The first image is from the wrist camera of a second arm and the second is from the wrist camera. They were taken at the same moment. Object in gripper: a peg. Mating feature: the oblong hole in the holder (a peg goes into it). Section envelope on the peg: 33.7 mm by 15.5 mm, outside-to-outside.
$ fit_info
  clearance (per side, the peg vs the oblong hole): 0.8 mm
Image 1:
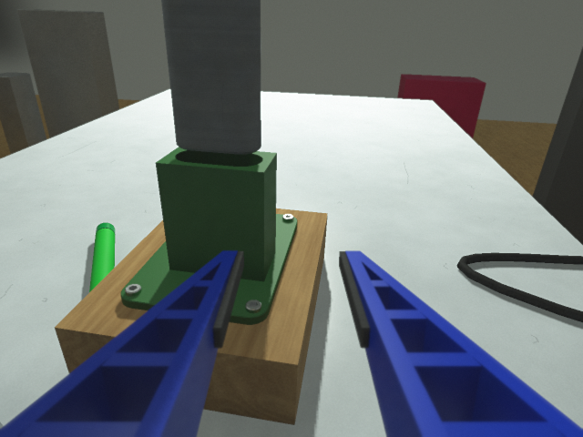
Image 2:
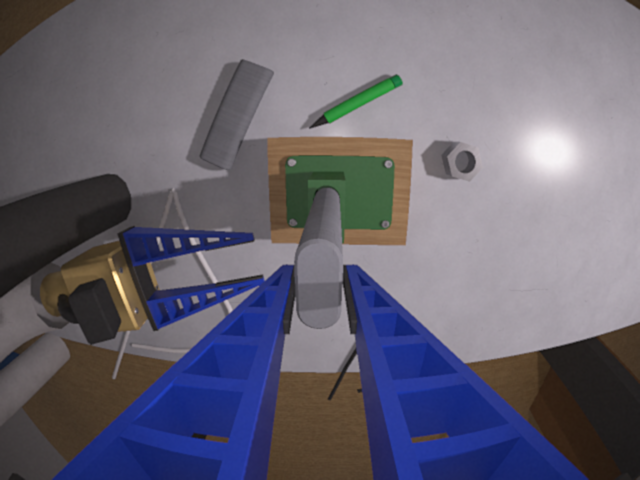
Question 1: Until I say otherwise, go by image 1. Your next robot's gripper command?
It's lined up and straight, so guide it straight in.
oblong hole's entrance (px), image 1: (219, 157)
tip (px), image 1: (218, 147)
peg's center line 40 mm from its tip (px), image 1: (212, 35)
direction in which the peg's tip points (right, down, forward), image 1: [-0.03, 0.89, 0.45]
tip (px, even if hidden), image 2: (326, 213)
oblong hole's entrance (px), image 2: (326, 212)
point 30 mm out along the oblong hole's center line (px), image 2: (324, 225)
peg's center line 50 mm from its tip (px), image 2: (324, 240)
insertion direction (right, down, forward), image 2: [0.06, -0.33, 0.94]
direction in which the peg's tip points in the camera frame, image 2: [0.05, -0.33, 0.94]
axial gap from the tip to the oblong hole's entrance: 4.0 mm
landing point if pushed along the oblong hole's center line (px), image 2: (327, 212)
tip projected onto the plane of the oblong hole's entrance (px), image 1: (219, 157)
